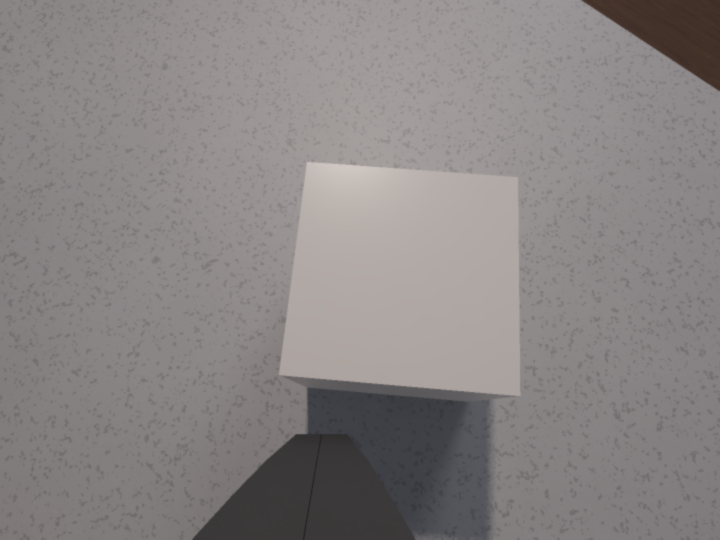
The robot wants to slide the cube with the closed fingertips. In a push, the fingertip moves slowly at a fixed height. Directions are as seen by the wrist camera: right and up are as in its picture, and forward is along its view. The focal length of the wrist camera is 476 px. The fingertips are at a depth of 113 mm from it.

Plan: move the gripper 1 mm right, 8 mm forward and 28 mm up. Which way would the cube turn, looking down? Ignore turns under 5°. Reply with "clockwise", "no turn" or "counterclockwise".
clockwise

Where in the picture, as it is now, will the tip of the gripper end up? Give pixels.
[330, 323]

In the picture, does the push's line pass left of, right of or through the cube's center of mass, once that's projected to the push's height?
Left of it
